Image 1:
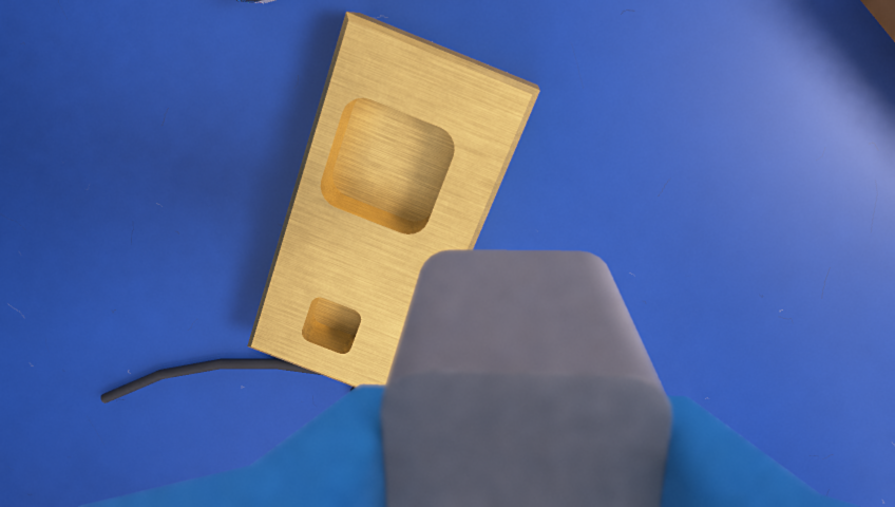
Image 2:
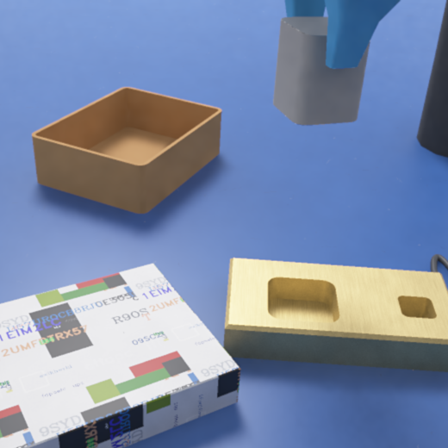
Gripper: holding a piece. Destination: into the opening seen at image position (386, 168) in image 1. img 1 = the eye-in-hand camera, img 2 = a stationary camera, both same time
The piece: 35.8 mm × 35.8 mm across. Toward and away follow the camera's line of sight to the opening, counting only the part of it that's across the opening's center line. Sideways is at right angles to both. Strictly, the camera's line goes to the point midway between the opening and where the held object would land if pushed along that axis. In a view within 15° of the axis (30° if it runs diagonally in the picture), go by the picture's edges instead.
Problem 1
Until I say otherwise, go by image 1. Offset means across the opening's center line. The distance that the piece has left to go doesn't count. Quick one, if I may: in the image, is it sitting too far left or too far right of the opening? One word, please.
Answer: right
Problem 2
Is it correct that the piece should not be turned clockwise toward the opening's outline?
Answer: No
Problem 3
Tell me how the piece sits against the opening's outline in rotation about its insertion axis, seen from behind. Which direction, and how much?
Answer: Counterclockwise, 21.7 degrees
